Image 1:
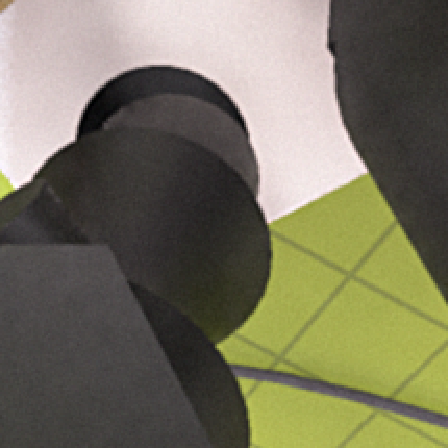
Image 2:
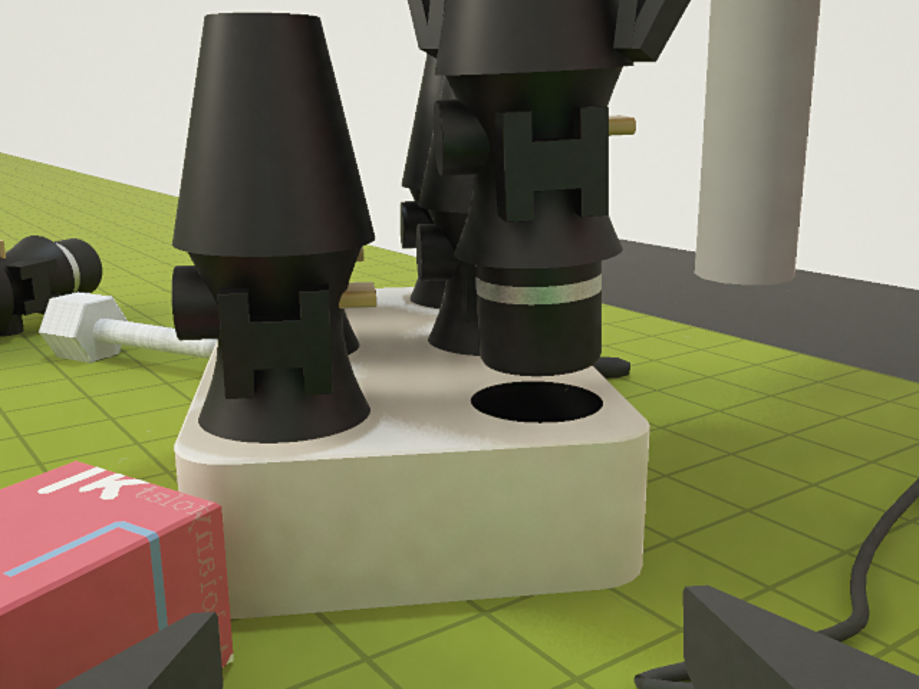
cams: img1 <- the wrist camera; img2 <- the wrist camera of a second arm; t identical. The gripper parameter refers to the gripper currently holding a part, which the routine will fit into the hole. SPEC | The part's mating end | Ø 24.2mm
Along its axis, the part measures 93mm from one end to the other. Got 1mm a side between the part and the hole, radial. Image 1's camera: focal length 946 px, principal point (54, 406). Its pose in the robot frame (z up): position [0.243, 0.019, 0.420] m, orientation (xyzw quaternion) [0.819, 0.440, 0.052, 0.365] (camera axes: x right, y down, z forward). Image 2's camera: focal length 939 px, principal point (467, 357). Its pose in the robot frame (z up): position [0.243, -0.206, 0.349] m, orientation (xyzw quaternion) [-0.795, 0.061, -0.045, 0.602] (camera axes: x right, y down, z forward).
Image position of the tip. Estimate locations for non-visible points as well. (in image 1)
(174, 175)
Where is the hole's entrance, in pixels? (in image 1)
(161, 152)
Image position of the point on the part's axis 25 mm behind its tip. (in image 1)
(134, 265)
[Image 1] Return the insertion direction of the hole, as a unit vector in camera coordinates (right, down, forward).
[0.24, -0.64, 0.73]
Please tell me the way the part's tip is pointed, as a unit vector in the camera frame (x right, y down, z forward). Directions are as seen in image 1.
[0.29, -0.62, 0.73]
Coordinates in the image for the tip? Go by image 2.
(540, 357)
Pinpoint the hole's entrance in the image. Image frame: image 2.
(536, 400)
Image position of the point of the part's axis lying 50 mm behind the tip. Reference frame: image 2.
(534, 97)
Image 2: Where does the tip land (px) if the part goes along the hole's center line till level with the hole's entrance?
(539, 395)
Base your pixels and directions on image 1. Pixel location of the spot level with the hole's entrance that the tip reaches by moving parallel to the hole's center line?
(182, 149)
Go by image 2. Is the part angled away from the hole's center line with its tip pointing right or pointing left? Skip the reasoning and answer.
Right
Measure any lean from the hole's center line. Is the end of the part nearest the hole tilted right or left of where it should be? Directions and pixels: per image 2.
right
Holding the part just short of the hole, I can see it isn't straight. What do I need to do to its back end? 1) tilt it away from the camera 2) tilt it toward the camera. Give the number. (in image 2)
1
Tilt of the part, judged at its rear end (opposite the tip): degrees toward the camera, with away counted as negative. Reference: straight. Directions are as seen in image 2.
2°
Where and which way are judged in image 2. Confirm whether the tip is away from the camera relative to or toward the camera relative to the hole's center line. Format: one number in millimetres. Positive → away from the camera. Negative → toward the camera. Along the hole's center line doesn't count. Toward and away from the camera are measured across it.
3.1
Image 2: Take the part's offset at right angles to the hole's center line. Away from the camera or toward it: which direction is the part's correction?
Toward the camera.
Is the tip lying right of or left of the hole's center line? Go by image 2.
Right
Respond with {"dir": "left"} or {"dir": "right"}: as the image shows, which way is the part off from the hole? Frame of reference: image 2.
{"dir": "right"}
